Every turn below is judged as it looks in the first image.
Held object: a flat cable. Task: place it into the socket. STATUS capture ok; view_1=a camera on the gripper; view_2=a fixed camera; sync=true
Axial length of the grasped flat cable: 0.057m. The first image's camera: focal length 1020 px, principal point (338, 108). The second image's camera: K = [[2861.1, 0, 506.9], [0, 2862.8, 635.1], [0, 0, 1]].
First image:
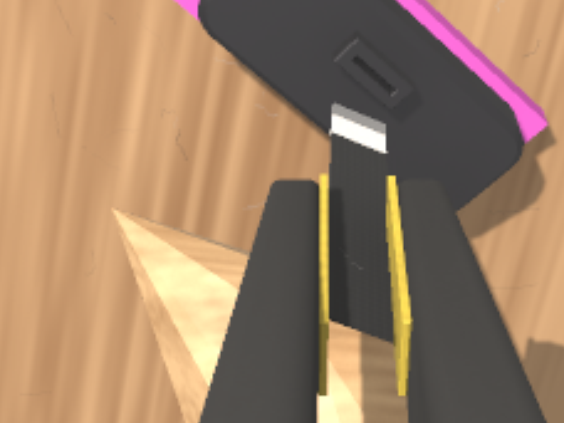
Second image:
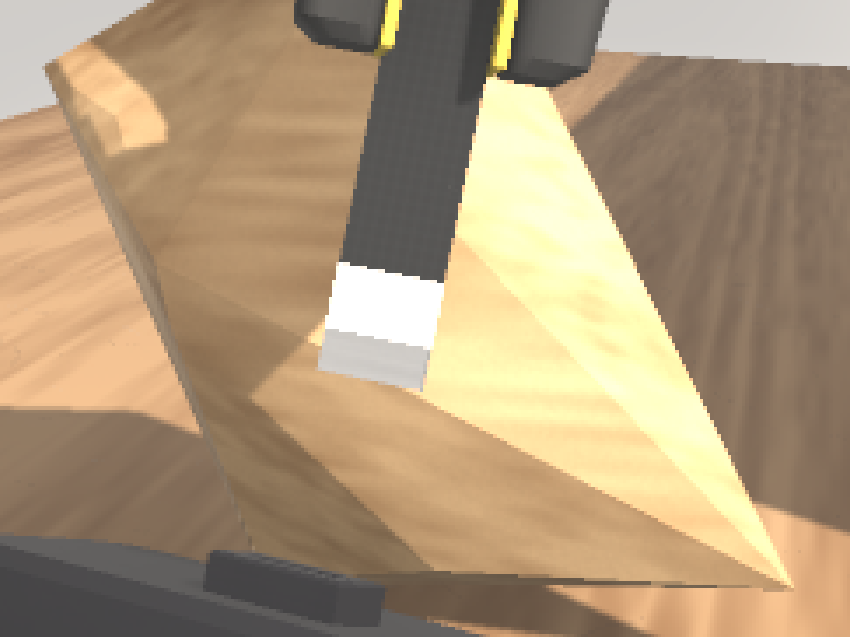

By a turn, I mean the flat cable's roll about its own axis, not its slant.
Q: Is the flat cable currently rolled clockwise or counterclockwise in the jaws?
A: clockwise
